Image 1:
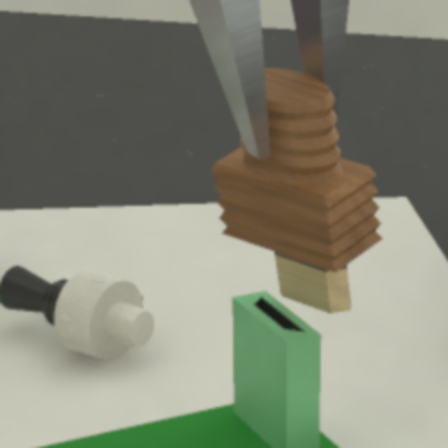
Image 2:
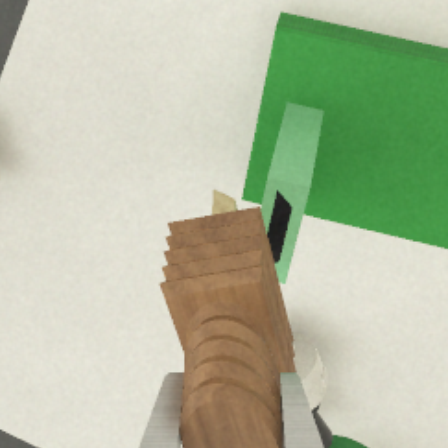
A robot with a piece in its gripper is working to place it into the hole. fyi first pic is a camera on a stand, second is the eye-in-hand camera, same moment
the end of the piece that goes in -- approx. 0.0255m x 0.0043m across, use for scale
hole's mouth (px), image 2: (276, 233)
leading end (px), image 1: (310, 301)
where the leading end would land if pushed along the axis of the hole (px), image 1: (310, 309)
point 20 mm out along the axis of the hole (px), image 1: (276, 245)
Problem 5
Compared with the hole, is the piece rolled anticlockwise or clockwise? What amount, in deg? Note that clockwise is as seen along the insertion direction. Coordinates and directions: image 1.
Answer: anticlockwise, 21°
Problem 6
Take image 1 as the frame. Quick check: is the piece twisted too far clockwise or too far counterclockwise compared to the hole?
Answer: counterclockwise
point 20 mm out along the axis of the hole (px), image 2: (264, 290)
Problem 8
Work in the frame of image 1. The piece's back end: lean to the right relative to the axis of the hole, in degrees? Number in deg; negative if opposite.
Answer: -7
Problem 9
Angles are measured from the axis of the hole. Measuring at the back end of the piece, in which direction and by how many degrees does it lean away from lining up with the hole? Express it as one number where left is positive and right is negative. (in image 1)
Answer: +7°
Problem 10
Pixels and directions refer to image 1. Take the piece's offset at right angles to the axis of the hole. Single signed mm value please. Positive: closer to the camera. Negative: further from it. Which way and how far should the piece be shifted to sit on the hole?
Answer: 5
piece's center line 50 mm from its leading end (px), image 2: (232, 394)
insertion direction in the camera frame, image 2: [0.18, -0.52, 0.84]
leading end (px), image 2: (234, 227)
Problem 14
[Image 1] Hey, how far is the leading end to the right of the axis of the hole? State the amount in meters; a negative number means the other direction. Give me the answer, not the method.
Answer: 0.009
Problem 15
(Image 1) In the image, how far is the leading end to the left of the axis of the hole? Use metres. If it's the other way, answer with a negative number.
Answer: -0.009
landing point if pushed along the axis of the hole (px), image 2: (235, 222)
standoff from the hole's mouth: 0.002 m
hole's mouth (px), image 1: (275, 315)
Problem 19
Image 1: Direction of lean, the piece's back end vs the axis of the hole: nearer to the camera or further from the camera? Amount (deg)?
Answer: nearer, 8°
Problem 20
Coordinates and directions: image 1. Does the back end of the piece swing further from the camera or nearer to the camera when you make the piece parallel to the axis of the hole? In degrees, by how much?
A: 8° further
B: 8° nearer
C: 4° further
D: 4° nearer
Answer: A
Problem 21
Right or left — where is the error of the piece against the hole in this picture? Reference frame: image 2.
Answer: Left
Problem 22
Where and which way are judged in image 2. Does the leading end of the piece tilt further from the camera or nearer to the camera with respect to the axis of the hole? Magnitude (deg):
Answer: further, 4°
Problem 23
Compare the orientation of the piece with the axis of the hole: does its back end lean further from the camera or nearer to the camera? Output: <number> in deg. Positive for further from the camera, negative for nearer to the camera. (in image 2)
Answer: -4
